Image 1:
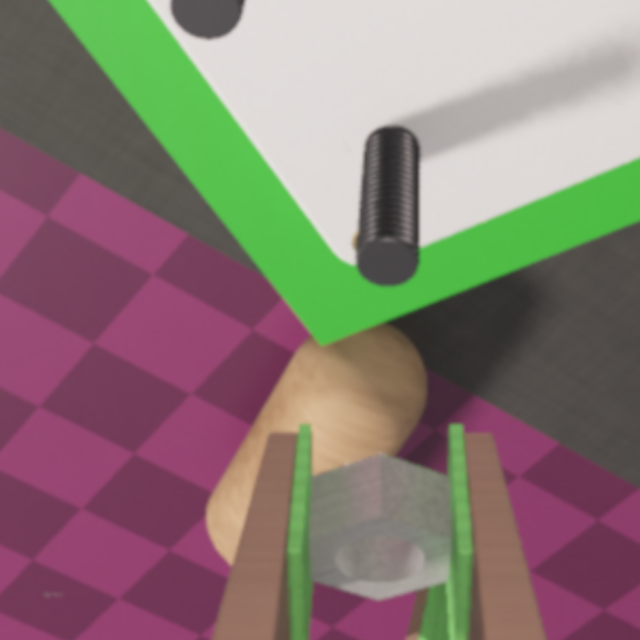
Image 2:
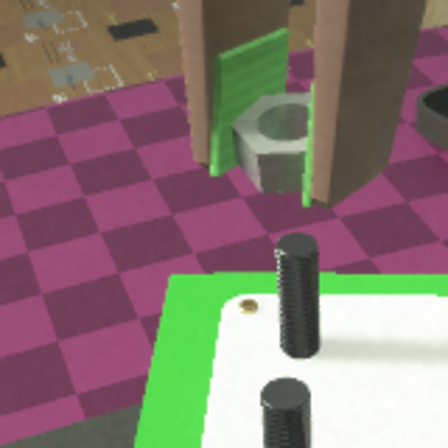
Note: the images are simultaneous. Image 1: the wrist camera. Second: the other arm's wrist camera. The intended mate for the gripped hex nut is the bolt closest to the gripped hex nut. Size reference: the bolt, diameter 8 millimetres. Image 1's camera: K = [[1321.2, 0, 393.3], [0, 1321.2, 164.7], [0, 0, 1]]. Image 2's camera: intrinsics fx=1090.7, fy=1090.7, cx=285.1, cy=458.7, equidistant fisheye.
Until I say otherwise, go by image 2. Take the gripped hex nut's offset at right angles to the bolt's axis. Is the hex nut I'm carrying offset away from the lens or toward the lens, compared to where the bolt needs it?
It's offset away from the lens.

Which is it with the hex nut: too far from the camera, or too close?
Too far from the camera, 3.0 mm.

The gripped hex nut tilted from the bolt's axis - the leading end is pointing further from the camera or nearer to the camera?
further

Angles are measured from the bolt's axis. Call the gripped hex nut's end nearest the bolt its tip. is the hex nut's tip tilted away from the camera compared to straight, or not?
yes

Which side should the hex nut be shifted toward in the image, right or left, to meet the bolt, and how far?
Left, 2.5 mm

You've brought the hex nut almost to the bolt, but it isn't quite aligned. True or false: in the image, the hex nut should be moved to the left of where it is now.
True
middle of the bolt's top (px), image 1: [387, 264]
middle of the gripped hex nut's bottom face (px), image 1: [380, 495]
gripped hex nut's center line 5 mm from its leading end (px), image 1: [380, 542]
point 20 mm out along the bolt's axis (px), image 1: [382, 383]
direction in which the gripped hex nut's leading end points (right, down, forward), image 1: [0.00, -0.69, 0.72]
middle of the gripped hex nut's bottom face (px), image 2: [292, 162]
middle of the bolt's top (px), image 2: [285, 392]
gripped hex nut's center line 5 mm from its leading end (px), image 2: [289, 133]
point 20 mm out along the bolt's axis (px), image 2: [280, 288]
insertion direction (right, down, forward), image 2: [0.04, 0.69, 0.72]
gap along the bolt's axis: 38.8 mm
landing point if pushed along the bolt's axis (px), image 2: [300, 378]
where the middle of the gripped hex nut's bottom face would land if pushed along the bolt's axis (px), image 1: [390, 239]
